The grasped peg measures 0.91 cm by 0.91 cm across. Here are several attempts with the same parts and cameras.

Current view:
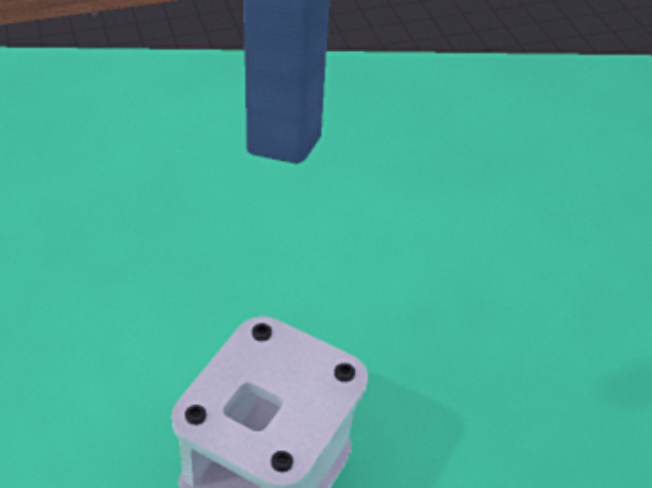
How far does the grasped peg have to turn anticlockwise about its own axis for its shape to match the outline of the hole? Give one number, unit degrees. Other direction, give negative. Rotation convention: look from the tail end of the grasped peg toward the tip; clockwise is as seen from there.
-8.9
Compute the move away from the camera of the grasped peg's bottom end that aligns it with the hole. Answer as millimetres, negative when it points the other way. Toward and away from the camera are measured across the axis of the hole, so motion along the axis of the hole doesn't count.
-2
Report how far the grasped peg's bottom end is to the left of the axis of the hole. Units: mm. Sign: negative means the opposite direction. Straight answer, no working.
-3
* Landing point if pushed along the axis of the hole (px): [266, 400]
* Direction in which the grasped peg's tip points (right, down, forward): [0.05, 0.64, 0.77]

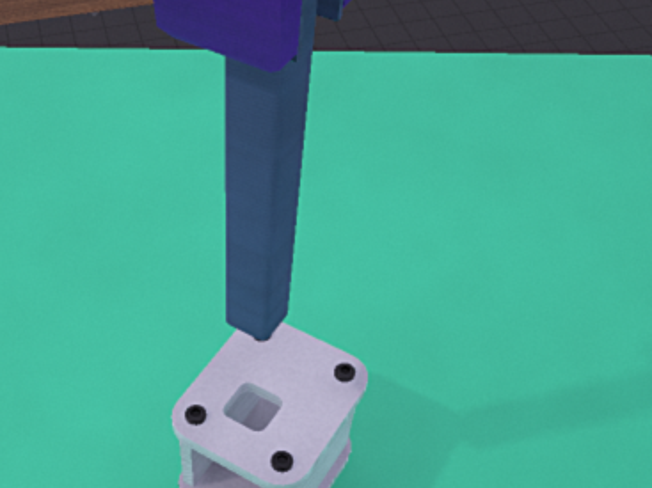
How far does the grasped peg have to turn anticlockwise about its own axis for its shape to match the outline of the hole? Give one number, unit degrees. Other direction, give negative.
0.0
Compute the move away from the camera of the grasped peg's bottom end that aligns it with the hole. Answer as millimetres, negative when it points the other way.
0
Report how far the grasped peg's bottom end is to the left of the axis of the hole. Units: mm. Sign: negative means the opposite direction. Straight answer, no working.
0
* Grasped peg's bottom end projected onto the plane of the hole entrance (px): [252, 406]
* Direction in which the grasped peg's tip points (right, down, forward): [0.02, 0.55, 0.83]

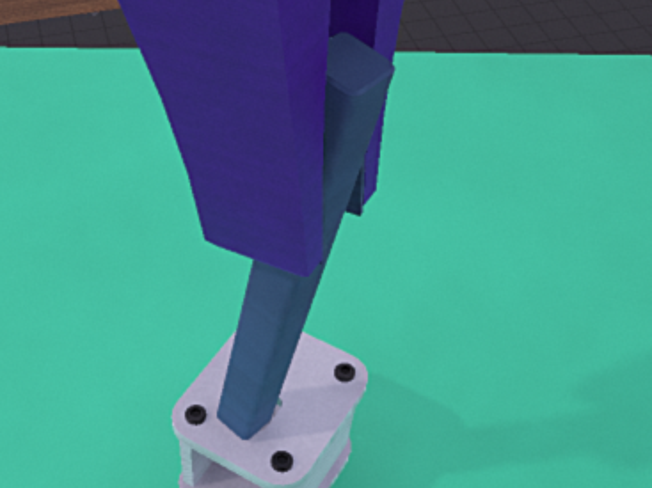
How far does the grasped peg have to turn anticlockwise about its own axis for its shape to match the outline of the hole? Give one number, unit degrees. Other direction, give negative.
9.9
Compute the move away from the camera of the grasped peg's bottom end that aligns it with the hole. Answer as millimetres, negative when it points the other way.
4
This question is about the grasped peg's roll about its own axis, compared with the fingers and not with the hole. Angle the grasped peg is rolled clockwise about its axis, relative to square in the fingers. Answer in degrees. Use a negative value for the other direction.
10.2
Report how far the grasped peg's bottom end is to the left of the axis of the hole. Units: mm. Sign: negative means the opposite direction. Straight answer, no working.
2
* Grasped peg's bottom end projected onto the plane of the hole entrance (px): [243, 420]
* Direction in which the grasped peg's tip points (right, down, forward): [-0.11, 0.50, 0.86]

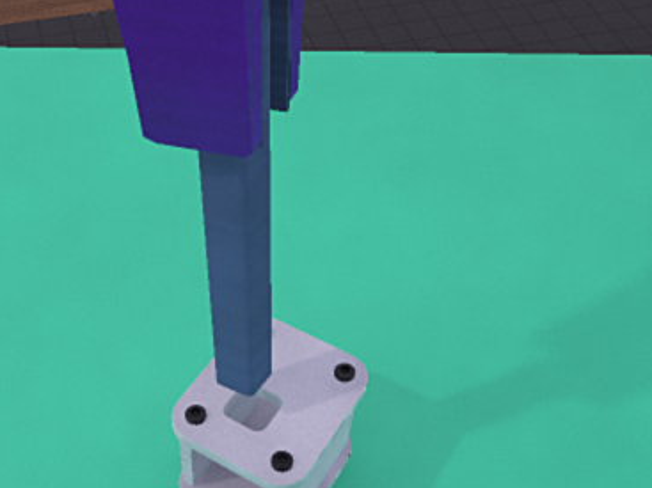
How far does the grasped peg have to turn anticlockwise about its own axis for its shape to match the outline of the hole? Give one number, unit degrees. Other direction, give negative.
-0.3
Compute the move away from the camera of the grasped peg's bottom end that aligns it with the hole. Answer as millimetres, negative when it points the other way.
-1
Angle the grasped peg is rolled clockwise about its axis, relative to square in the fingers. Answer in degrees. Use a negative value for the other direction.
10.4
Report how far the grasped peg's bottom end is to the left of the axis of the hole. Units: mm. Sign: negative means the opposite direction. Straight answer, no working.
2
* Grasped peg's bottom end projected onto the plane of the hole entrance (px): [243, 400]
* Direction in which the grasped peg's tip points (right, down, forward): [0.06, 0.67, 0.74]

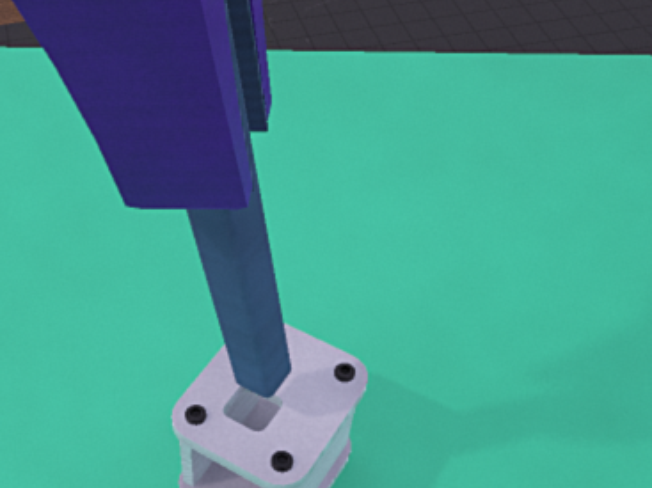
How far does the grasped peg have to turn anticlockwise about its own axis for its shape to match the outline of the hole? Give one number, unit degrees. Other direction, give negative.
2.4
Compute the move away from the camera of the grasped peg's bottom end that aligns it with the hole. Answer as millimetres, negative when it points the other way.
-1
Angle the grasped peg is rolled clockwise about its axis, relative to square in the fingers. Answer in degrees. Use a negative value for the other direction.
24.2
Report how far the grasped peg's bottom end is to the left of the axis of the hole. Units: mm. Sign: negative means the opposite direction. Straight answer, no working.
-2
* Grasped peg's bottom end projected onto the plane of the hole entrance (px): [262, 404]
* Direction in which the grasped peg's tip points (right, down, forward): [0.19, 0.51, 0.84]

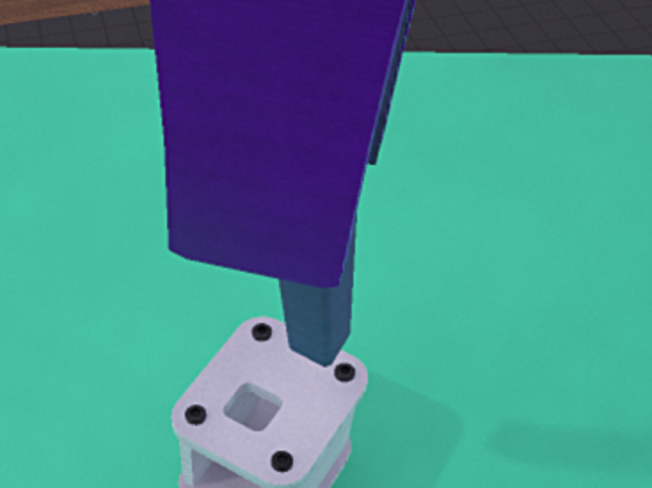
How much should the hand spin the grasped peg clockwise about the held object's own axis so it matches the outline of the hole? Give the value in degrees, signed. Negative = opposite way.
-0.2
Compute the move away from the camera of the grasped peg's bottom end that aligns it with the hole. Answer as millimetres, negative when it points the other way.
1
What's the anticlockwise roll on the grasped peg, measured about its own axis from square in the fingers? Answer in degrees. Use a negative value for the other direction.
-17.9
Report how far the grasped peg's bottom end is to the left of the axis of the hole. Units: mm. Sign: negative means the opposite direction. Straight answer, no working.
-12
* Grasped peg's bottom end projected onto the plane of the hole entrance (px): [307, 416]
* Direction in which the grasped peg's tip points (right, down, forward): [0.15, 0.25, 0.96]

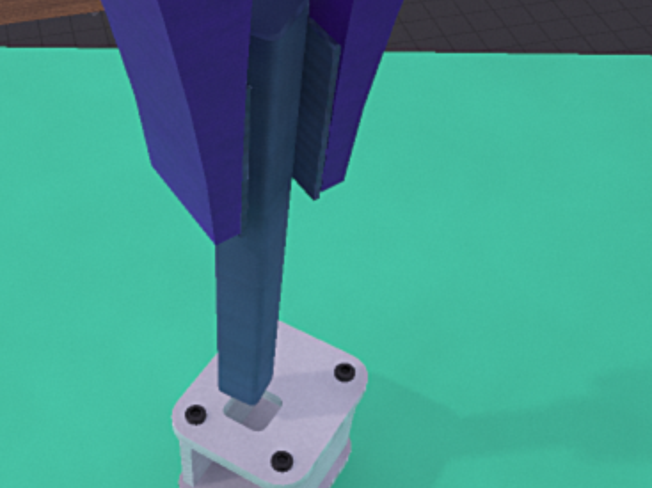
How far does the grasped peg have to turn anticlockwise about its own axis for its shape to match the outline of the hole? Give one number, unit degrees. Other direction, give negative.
-4.7
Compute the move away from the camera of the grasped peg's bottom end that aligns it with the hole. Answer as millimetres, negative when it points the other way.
0
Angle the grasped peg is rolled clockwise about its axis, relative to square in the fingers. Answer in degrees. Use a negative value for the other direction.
-29.6
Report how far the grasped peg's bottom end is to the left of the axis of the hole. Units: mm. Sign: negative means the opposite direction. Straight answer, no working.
2
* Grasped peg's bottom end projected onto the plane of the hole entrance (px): [244, 405]
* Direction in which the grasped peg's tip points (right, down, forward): [0.02, 0.46, 0.89]

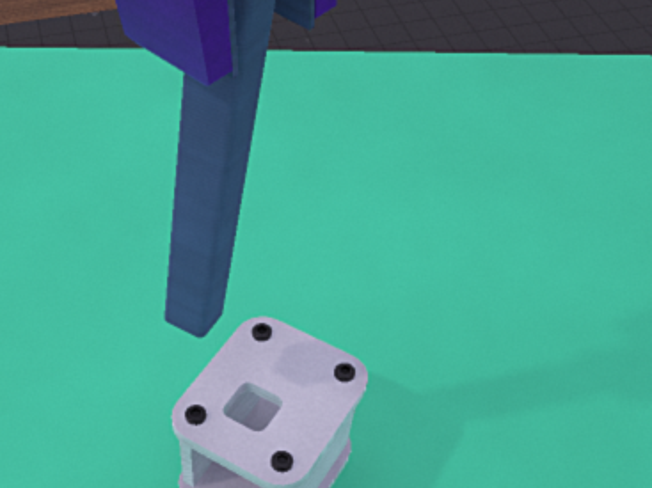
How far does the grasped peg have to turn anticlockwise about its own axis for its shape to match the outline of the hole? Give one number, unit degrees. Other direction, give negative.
-3.7
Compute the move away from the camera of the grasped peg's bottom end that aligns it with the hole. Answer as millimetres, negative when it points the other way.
-5
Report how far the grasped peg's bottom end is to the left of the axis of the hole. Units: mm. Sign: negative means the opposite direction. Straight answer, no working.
12
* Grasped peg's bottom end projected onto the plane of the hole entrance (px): [197, 386]
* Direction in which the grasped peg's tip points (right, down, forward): [-0.10, 0.56, 0.82]
